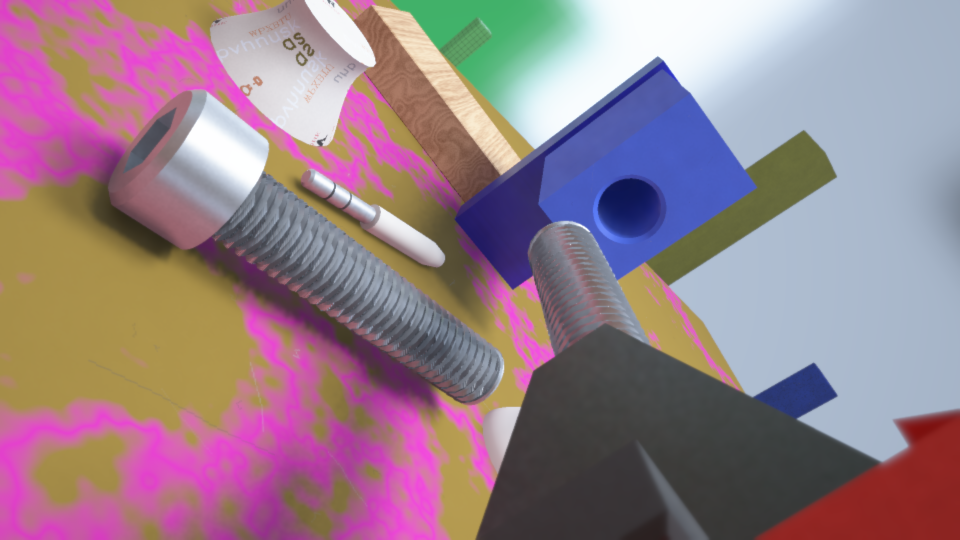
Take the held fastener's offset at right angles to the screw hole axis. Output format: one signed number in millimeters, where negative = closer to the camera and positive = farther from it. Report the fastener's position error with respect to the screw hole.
-5.8
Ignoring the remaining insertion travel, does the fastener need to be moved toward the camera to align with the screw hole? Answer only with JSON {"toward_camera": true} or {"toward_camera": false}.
{"toward_camera": false}
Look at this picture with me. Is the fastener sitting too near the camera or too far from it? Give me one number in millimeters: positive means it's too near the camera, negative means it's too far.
+5.8 mm
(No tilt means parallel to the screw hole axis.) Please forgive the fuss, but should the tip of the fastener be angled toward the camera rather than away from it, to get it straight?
No
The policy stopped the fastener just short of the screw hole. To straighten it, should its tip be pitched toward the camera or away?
Its tip should be pitched away from the camera.
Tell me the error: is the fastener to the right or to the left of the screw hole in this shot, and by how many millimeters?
To the left, 21.8 millimeters
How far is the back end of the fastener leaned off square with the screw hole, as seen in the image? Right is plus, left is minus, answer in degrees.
9°
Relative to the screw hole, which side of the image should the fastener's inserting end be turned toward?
Right
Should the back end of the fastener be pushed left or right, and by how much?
Left, 9°
